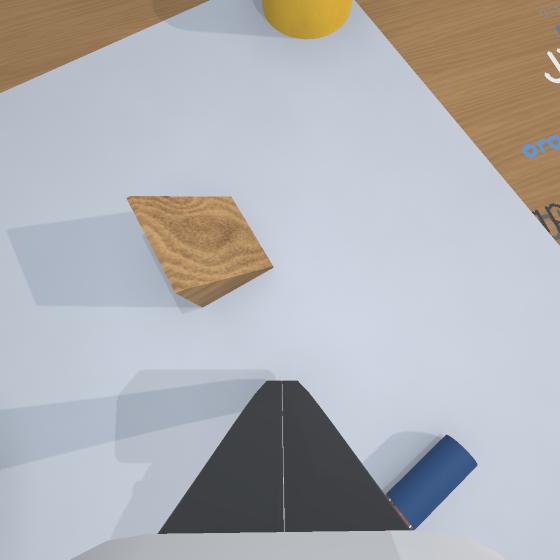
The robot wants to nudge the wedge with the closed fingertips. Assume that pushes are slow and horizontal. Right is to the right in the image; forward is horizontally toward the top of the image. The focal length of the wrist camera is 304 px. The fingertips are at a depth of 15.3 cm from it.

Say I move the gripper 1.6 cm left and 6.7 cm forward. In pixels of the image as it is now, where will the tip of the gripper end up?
(253, 263)

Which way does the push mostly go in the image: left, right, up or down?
up

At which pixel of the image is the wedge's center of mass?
(200, 247)

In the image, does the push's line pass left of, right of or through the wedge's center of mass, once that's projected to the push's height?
Right of it

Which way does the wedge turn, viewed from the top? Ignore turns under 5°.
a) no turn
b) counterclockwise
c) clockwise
b
